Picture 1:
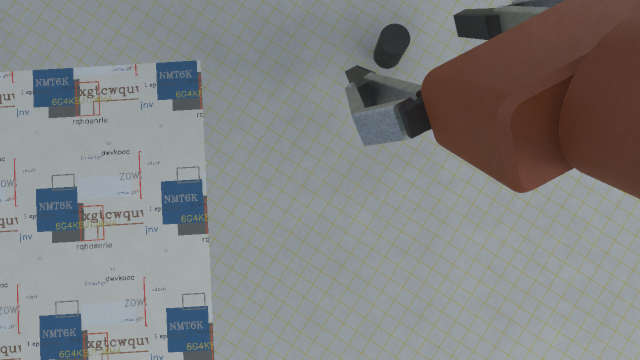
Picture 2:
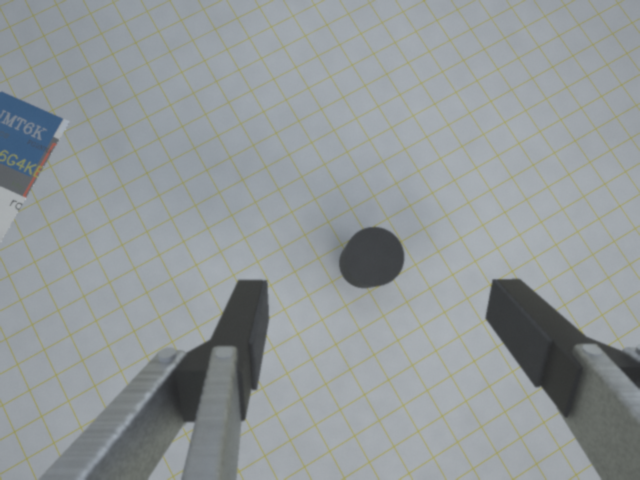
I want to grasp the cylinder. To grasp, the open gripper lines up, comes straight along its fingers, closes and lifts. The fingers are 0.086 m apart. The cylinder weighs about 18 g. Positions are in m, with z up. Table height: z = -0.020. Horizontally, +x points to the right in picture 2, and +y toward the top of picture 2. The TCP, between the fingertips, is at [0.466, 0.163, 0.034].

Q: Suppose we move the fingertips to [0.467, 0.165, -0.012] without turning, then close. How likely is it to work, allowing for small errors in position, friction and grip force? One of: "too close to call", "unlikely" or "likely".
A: unlikely

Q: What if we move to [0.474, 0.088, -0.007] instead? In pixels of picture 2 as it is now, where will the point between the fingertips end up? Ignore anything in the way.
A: [386, 463]

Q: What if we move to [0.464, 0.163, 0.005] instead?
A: [364, 299]

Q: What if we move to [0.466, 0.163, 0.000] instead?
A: [367, 299]

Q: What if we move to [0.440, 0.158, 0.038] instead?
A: [313, 311]

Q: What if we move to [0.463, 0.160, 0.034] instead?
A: [371, 306]

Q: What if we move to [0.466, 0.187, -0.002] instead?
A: [365, 250]
